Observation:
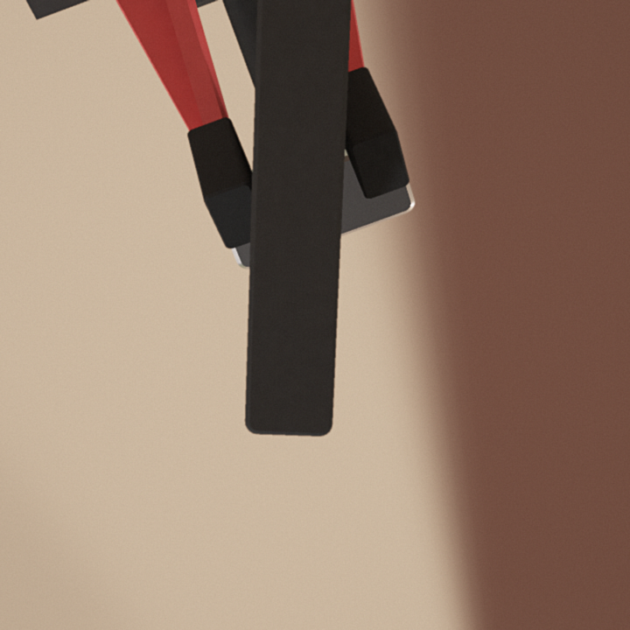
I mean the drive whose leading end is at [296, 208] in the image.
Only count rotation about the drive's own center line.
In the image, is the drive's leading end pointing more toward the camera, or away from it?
toward

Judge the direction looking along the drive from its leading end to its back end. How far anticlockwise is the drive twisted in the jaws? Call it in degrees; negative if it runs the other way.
-22.1
